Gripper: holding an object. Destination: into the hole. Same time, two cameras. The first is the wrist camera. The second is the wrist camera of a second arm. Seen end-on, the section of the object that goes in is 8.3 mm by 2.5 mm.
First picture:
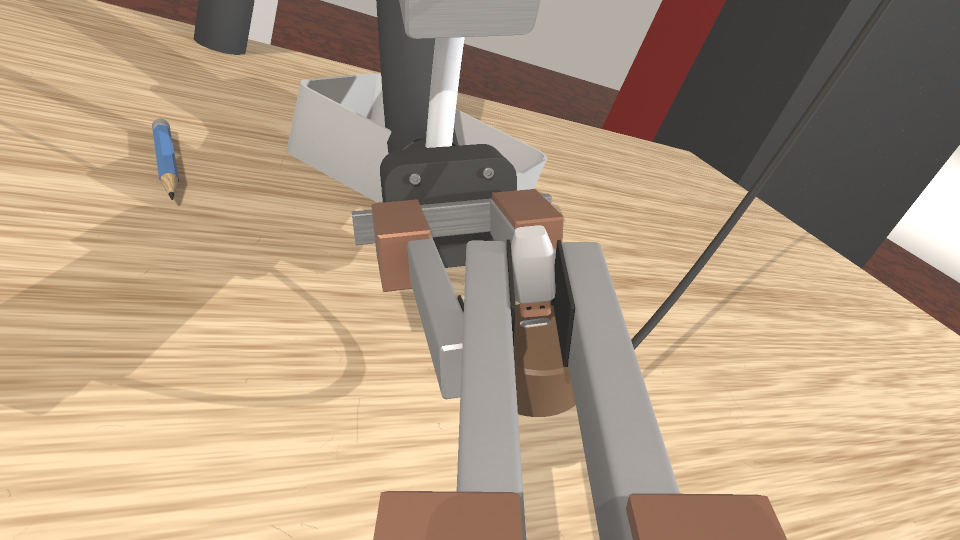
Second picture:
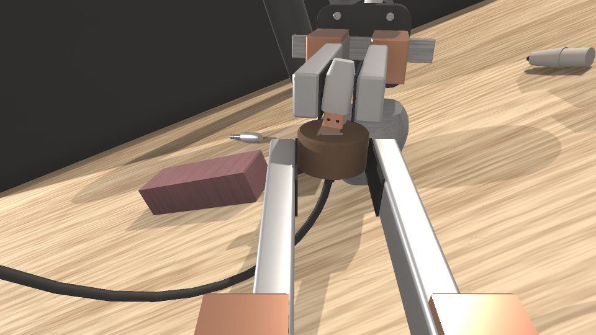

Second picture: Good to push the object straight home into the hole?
Not yet. Tilt the object's tail end 7.0 deg left, pivoting on its tip. Roll it 12.2 deg counterclockwise, as seen from its tail end. Then guide it straight in.

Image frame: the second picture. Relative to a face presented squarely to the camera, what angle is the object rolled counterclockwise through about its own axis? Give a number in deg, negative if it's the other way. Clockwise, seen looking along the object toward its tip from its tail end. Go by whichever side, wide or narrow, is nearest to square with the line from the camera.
-4.0
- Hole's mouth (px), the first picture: (535, 322)
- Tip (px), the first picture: (535, 314)
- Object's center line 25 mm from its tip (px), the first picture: (530, 237)
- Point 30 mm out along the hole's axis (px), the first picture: (543, 229)
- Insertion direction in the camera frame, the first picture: [-0.01, 0.83, 0.56]
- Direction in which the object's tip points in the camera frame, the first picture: [0.11, 0.81, 0.57]
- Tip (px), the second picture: (332, 127)
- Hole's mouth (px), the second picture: (331, 133)
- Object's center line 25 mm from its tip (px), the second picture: (342, 65)
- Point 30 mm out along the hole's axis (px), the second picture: (334, 59)
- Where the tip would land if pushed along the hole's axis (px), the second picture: (331, 133)
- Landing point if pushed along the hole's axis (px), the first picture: (535, 322)

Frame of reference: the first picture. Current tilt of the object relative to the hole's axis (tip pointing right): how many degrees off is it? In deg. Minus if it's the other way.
+6.6

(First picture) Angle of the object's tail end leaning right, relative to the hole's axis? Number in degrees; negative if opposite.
-6.6
